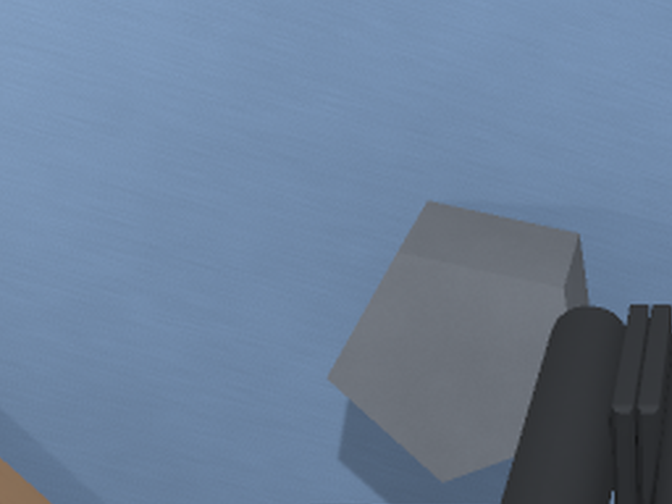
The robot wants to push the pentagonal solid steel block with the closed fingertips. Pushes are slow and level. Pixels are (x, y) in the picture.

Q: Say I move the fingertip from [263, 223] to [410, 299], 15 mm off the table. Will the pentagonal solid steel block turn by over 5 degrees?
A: No.
